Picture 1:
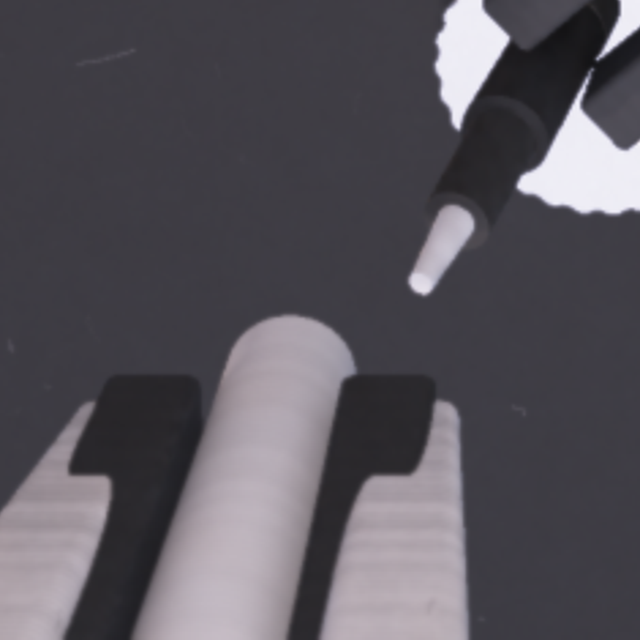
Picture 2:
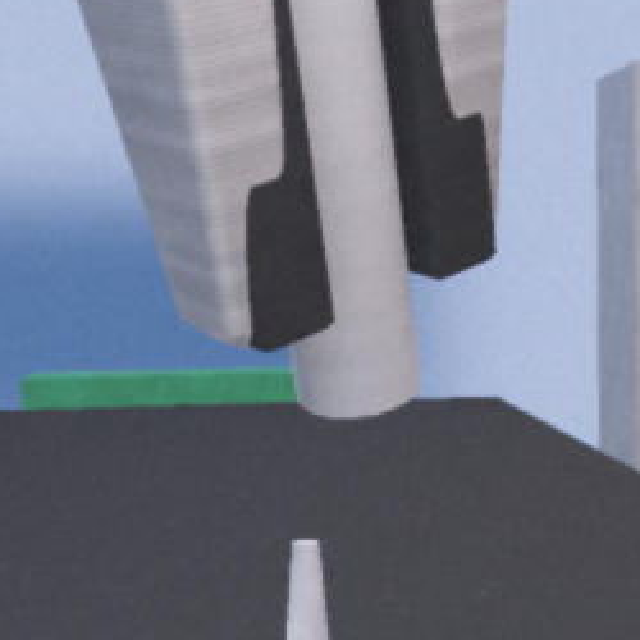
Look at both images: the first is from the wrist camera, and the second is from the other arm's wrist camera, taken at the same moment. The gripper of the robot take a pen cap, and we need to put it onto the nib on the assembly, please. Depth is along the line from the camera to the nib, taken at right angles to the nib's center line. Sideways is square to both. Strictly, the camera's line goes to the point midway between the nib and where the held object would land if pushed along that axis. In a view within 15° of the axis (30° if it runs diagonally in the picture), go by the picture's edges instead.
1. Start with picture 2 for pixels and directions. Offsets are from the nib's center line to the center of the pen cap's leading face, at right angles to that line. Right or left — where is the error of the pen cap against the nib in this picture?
Right
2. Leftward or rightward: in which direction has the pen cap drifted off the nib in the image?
Rightward
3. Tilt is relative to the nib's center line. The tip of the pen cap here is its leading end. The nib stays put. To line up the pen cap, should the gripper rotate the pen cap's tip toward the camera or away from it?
Rotate the tip 21° toward the camera.
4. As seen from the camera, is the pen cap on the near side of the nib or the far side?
far
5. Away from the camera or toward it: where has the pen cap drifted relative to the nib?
Away from it
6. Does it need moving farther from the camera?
No.
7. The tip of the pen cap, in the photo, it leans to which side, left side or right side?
right
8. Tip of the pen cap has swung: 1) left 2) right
2
